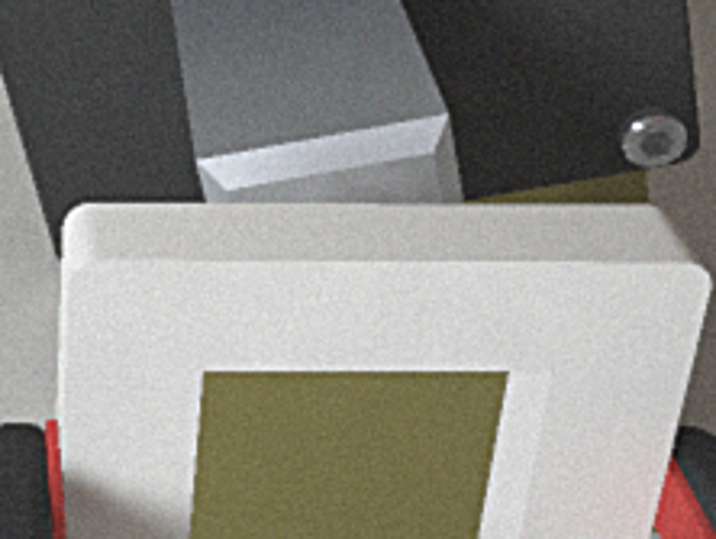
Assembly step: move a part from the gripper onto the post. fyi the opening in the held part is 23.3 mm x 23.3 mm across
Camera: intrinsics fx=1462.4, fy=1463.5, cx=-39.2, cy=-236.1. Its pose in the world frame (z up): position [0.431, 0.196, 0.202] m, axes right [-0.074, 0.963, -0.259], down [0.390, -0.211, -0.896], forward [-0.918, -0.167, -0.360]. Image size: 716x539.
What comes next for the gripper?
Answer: Tilt the part's back end 3° left, pivoting on its leading end. Turn it 15° counterclockwise, as seen from its back end. Move the part 4 mm right and 1 mm away from the camera. Then guide it straight on.
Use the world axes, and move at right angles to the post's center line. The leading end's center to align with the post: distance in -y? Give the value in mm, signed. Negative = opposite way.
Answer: -4
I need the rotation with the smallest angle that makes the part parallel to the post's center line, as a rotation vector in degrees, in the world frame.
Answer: [0, 0, -3]
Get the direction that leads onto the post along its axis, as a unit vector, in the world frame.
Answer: [-1.00, -0.03, 0.00]
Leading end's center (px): (339, 432)
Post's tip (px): (345, 252)
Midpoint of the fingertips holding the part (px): (346, 447)
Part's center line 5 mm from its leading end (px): (356, 488)
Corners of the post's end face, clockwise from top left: (226, 190), (433, 152), (461, 312), (264, 344)
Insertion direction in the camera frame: [0.05, -0.38, 0.92]
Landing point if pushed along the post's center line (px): (296, 250)
